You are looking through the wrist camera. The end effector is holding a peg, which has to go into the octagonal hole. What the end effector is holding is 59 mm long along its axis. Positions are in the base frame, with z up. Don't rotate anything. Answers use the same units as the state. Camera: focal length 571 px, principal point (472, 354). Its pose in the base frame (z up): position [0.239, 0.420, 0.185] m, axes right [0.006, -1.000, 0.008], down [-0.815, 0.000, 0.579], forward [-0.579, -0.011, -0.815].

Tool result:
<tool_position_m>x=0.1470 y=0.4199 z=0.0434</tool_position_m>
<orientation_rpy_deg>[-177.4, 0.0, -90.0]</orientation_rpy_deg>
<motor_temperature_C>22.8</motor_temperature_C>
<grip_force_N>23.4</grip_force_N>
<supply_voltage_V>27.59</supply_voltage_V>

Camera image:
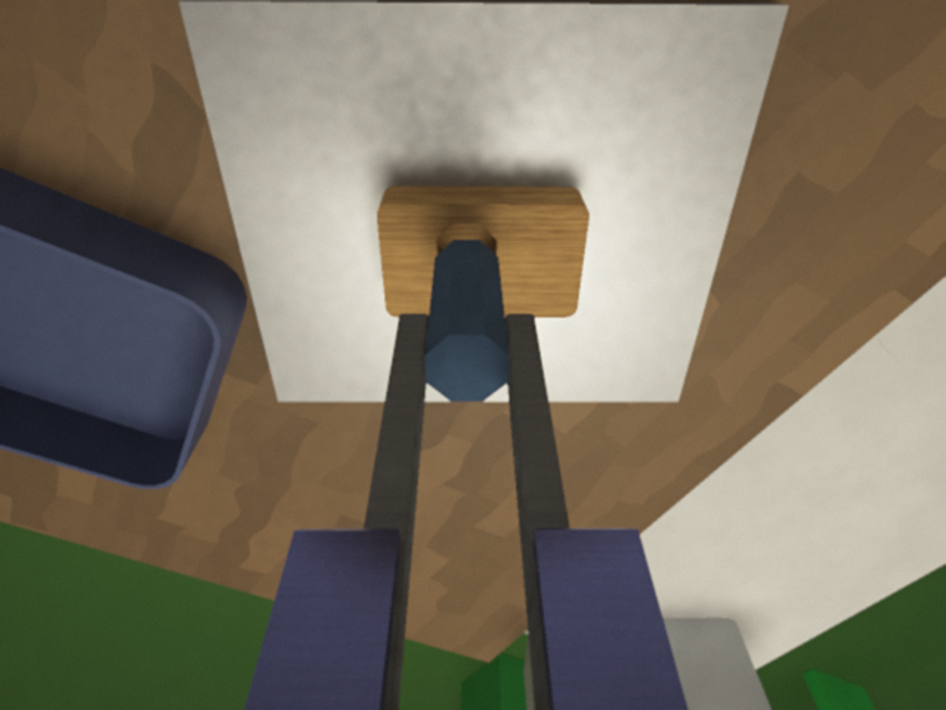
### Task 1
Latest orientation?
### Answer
[-177.4, 0.0, -90.0]
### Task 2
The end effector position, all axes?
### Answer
x=0.1470 y=0.4199 z=0.0434
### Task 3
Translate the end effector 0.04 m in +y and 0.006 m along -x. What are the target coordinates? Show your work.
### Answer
Now at x=0.1470 y=0.4199 z=0.0434
Move by x=-0.0060 y=0.0400 z=0.0000
x: 0.1470 - 0.0060 = 0.1410
y: 0.4199 + 0.0400 = 0.4599
z: 0.0434 + 0.0000 = 0.0434
=> x=0.1410 y=0.4599 z=0.0434
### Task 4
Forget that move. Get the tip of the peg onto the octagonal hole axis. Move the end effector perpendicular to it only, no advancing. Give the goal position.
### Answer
x=0.1469 y=0.4199 z=0.0434
